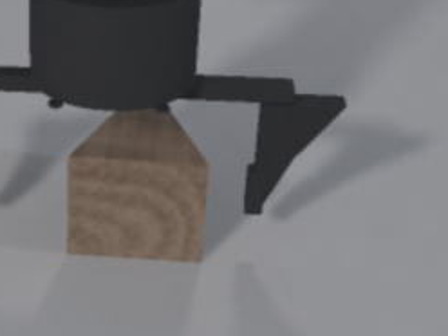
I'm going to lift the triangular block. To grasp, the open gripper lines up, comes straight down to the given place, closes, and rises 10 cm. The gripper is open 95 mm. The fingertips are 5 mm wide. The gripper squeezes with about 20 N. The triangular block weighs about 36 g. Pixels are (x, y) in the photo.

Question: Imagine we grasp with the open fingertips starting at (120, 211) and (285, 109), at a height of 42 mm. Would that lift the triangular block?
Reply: No.
